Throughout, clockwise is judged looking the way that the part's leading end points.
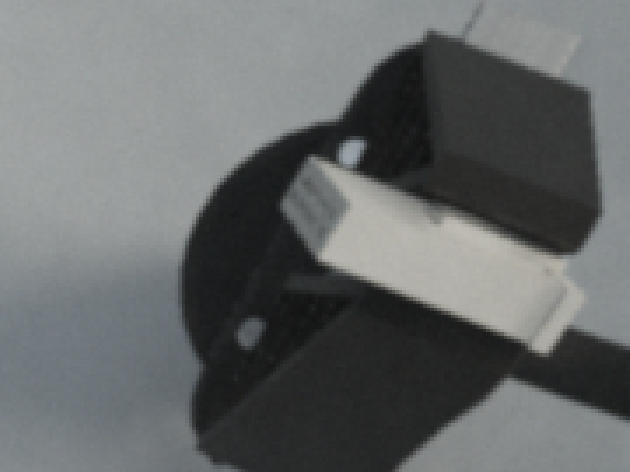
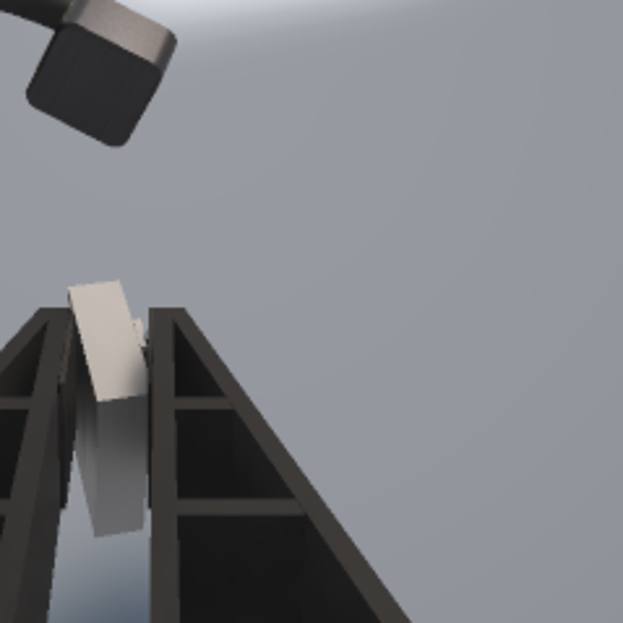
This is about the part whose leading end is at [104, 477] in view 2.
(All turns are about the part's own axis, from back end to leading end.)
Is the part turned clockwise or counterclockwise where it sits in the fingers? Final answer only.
counterclockwise
